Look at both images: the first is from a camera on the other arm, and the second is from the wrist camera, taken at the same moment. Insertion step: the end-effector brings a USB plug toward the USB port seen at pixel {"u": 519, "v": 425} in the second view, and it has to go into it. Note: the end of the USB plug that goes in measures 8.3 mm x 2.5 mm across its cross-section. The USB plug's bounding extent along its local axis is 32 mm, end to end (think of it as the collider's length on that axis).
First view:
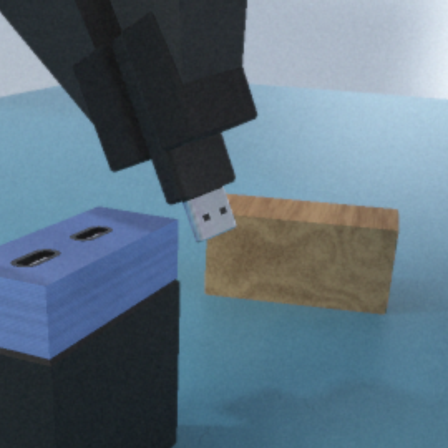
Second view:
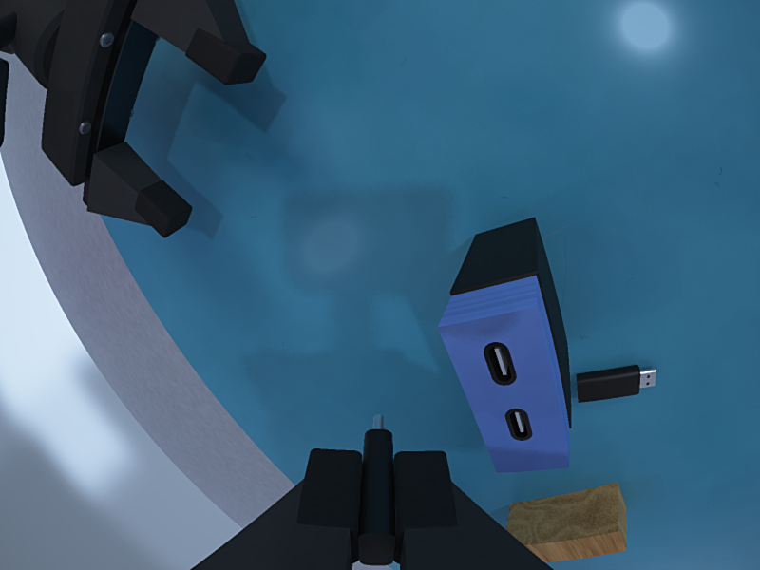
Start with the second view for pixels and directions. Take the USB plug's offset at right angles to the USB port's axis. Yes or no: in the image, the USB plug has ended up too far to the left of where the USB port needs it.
Yes

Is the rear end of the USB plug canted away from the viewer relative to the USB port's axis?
no

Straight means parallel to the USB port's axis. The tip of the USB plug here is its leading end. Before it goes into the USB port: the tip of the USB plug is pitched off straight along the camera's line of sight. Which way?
Away from the lens

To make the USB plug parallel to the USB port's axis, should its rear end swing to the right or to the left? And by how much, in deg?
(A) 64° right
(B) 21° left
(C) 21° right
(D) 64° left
B

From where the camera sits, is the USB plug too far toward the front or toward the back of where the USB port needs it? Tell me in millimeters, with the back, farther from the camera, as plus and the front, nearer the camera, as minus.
+7.4 mm

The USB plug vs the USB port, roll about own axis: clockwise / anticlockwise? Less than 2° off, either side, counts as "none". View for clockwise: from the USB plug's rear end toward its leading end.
clockwise
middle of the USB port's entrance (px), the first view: (91, 233)
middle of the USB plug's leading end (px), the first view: (216, 234)
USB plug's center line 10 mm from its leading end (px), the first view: (196, 174)
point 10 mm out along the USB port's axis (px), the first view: (89, 180)
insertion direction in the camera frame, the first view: [-0.04, 0.88, 0.47]
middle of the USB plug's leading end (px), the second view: (378, 427)
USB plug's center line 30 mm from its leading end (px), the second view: (376, 539)
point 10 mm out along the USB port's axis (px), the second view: (513, 461)
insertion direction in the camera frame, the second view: [0.38, -0.45, 0.81]
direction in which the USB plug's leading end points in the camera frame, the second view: [0.01, -0.33, 0.94]
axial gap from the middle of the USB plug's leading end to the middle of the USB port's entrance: 6.5 mm
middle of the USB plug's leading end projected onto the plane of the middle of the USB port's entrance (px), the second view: (389, 407)
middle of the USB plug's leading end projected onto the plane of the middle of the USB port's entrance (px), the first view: (215, 272)
